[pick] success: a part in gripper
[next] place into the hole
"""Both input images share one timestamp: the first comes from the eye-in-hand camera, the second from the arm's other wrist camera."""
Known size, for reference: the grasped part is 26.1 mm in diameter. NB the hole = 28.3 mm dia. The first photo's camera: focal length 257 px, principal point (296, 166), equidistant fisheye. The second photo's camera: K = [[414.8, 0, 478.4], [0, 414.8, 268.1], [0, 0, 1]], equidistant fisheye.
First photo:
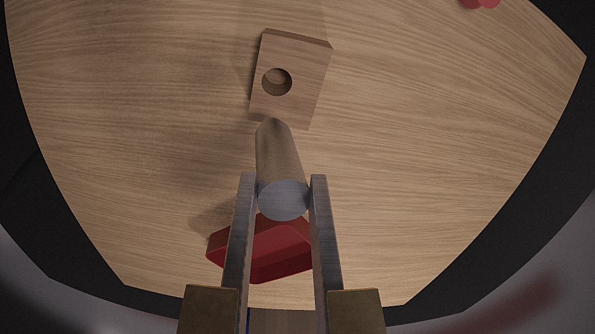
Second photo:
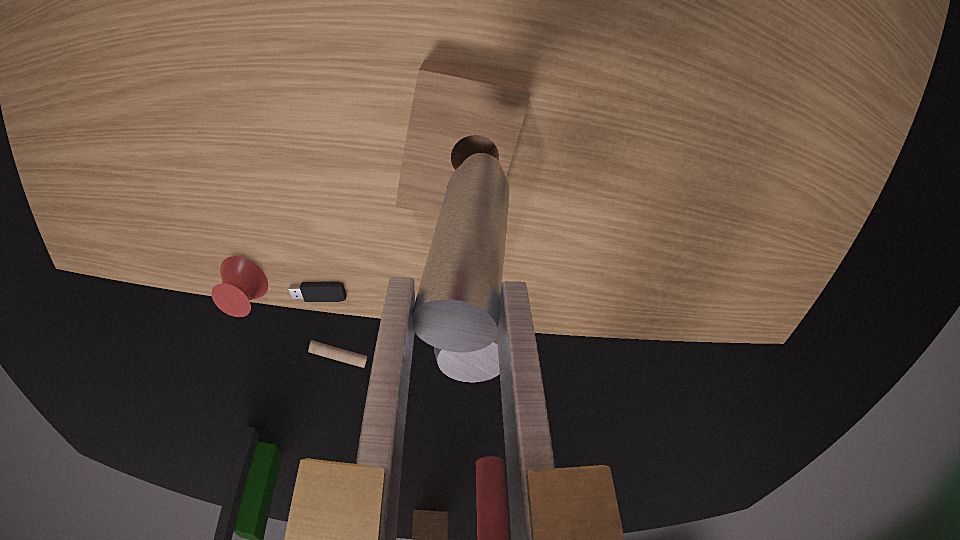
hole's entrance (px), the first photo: (276, 82)
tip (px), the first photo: (271, 127)
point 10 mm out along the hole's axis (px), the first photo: (276, 86)
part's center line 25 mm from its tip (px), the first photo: (274, 142)
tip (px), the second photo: (482, 170)
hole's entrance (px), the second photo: (475, 157)
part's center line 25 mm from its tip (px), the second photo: (476, 202)
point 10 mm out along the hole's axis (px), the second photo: (475, 164)
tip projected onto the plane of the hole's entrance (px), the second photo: (478, 130)
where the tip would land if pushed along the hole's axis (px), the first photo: (275, 99)

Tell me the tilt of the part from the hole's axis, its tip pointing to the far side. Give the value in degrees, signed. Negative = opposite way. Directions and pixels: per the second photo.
-6.4

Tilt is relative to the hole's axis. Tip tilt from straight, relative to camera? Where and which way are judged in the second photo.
6.4° toward the camera.

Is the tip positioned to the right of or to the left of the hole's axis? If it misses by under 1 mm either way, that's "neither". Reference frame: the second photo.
right

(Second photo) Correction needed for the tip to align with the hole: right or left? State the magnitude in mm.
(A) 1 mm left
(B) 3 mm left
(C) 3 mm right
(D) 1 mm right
B

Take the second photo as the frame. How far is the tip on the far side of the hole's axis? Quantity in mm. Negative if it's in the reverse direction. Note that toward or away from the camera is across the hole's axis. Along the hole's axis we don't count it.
-17

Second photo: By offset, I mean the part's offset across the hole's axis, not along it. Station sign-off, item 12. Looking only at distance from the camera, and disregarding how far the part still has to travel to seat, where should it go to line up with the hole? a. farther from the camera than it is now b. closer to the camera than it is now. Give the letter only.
a

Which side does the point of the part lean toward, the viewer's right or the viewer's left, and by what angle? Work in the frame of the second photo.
The viewer's right, 7.7°

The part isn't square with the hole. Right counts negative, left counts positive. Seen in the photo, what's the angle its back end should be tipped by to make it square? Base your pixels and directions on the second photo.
-7.7°

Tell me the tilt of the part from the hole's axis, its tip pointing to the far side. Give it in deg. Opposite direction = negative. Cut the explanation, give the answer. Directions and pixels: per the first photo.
+7.9

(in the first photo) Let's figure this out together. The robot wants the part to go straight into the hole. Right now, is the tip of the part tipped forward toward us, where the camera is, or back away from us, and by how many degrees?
Back away from us, 7.9 degrees.
